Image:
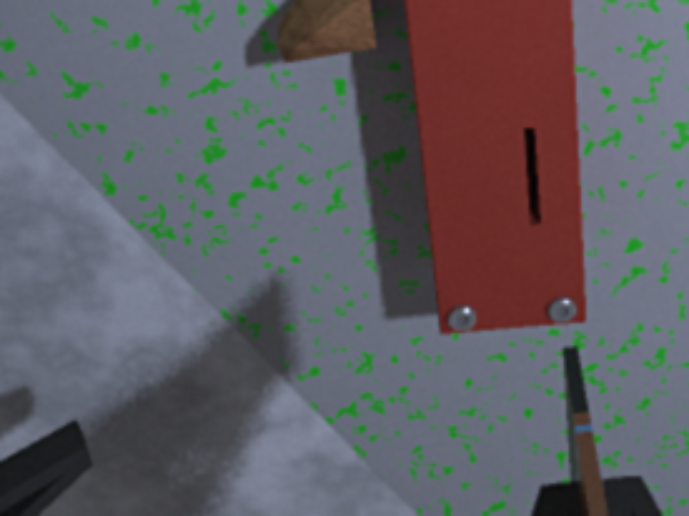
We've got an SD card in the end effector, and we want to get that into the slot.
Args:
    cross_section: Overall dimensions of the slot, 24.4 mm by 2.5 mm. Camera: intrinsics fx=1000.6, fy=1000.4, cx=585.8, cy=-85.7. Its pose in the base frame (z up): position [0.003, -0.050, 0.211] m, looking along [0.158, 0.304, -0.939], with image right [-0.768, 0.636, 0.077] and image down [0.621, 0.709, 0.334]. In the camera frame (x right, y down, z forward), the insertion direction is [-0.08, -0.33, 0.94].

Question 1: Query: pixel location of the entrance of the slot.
(532,177)
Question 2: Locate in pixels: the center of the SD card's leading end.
(573,414)
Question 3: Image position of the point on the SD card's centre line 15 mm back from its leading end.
(587,504)
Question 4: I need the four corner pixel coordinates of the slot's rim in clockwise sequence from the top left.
(523,128), (535,127), (541,224), (529,225)
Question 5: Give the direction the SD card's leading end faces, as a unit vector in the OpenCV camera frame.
[-0.13, -0.29, 0.95]
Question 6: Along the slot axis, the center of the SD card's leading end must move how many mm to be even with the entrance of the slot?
73.0 mm
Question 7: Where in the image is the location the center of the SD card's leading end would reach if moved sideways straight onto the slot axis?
(545,467)
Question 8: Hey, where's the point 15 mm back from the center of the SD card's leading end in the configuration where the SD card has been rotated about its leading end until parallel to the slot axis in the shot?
(581,508)
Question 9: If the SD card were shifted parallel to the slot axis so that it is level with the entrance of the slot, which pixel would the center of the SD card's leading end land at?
(551,137)
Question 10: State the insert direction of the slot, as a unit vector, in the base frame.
[0.00, 0.00, -1.00]
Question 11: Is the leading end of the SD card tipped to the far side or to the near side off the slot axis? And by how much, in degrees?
Far side, 2.3 degrees
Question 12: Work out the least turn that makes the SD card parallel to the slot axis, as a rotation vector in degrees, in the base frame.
[0, 4, 0]
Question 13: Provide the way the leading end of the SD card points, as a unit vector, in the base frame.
[0.07, 0.00, -1.00]
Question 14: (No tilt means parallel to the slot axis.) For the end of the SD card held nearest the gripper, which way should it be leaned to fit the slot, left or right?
left
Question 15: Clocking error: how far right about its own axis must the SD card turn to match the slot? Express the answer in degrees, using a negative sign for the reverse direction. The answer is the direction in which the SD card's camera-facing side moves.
0.0
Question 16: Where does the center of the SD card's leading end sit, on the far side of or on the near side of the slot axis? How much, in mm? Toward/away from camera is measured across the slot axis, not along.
Near side, 9.5 mm
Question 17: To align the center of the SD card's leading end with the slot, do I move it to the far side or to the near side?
Far side
